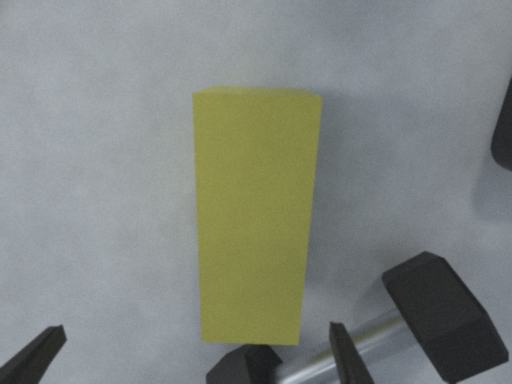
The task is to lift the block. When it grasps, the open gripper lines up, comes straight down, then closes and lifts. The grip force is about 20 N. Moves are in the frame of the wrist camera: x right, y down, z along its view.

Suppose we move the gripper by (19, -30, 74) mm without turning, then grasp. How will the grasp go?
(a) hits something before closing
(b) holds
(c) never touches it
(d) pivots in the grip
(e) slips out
b

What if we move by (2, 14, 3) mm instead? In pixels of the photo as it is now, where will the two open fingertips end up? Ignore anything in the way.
(75, 368) and (331, 366)

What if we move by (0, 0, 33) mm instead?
(109, 299) and (311, 296)

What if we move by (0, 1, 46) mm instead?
(121, 293) and (307, 291)

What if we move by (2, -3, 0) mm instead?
(72, 322) and (335, 319)

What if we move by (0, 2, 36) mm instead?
(113, 301) and (310, 298)

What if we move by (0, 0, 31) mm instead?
(107, 301) and (312, 298)

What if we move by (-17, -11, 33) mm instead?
(71, 274) and (272, 271)
